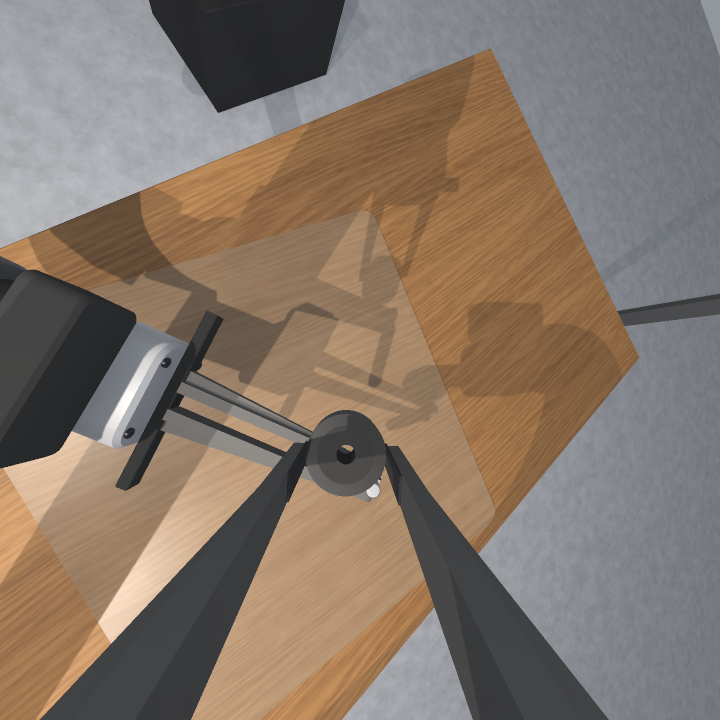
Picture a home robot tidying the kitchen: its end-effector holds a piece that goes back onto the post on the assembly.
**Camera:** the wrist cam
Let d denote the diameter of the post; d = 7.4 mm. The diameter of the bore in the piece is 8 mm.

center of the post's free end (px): (373, 490)
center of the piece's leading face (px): (346, 444)
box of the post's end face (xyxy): [366, 484, 379, 497]
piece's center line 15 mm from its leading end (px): (346, 452)
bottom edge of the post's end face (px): (373, 497)
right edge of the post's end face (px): (379, 490)
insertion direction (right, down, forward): [-0.04, 0.10, 0.99]
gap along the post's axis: 3 mm
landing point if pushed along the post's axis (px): (346, 443)
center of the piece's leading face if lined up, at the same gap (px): (373, 492)

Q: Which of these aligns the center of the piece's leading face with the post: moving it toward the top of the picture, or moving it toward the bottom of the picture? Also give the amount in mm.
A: down, 22 mm
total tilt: 1 degree
